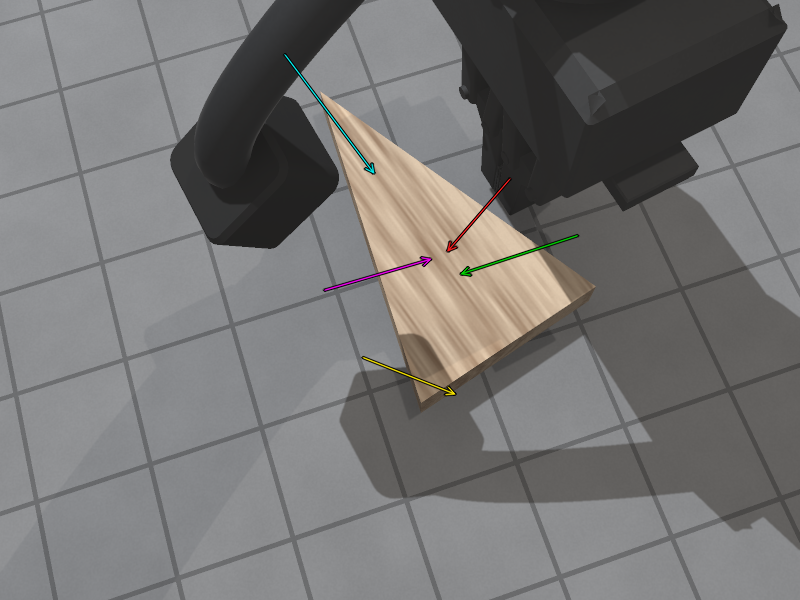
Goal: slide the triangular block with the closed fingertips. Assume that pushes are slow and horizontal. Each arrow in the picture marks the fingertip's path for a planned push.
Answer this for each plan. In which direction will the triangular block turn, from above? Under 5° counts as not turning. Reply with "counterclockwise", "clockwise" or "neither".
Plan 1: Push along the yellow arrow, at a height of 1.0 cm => counterclockwise
